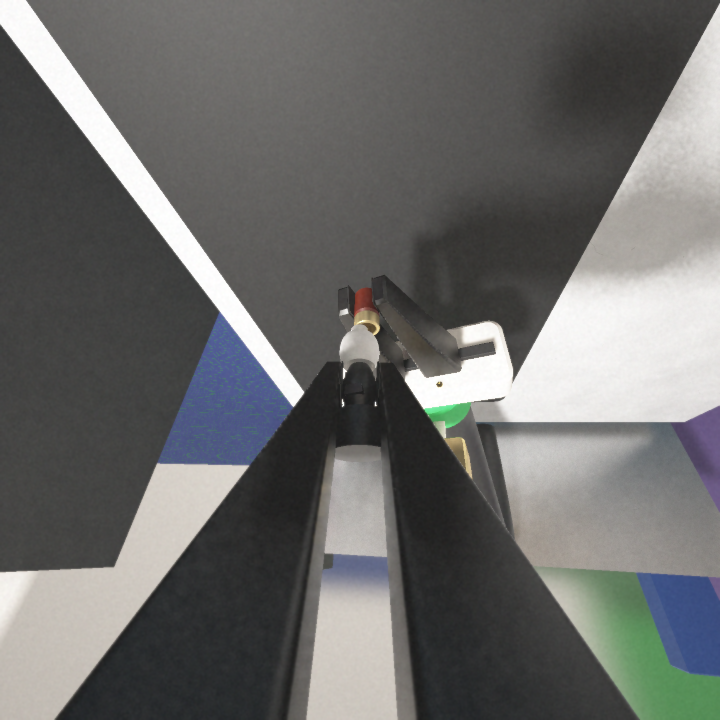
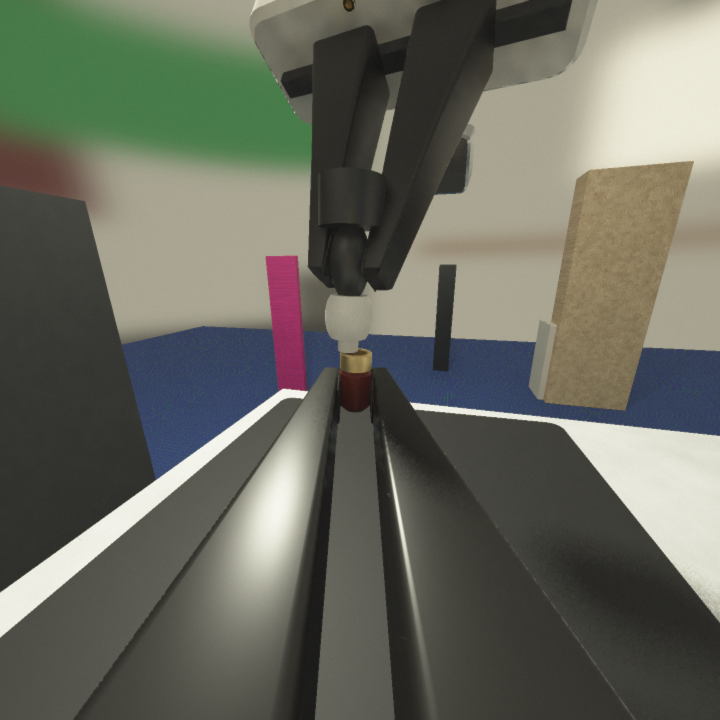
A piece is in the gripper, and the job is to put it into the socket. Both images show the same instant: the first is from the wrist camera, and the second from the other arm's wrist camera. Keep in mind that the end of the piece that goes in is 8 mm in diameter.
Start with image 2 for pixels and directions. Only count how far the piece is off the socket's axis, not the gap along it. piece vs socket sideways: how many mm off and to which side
3.2 mm, left

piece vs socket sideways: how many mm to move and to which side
3.2 mm, right

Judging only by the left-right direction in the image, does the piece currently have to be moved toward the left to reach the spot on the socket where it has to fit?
No

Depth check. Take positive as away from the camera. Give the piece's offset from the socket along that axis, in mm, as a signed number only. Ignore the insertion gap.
+1.6

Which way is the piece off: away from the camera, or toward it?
away
